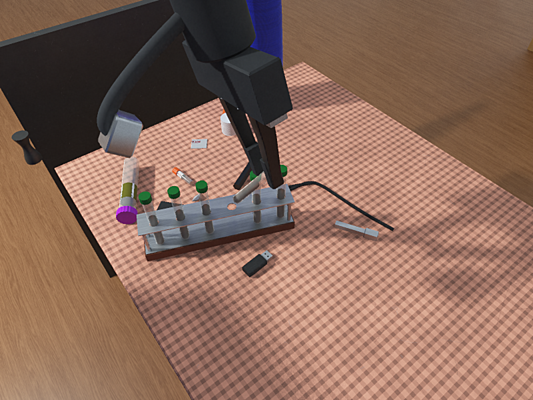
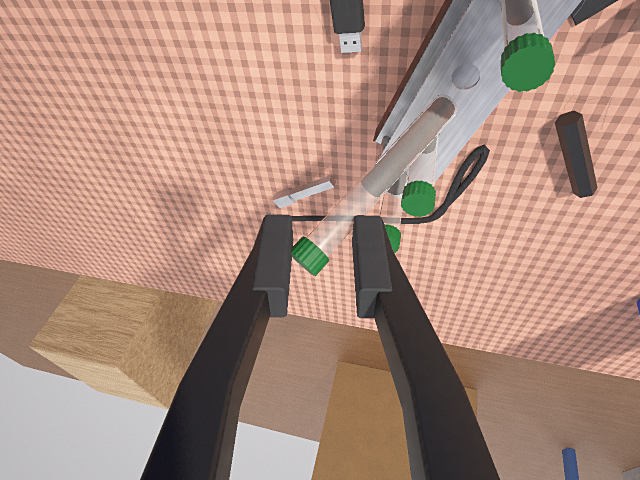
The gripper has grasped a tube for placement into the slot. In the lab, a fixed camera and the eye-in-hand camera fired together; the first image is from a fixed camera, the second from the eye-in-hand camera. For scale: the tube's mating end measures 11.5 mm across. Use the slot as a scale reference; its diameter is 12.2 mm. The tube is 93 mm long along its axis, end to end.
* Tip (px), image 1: (236, 199)
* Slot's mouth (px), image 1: (231, 206)
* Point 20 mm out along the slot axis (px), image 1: (230, 196)
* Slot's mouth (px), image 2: (465, 77)
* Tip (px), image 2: (447, 104)
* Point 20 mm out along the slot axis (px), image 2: (464, 102)
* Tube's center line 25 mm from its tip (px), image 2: (410, 144)
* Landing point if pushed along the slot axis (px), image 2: (448, 84)
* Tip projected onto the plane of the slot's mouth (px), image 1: (236, 208)
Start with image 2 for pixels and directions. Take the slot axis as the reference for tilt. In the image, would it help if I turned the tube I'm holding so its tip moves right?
No
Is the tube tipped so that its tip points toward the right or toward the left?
Its tip points toward the right.
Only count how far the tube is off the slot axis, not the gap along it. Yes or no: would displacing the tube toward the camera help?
Yes
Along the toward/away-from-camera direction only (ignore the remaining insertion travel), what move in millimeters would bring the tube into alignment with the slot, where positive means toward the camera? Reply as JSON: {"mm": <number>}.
{"mm": 2.9}
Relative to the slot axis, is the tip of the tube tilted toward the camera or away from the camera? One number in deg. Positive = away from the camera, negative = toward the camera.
-14
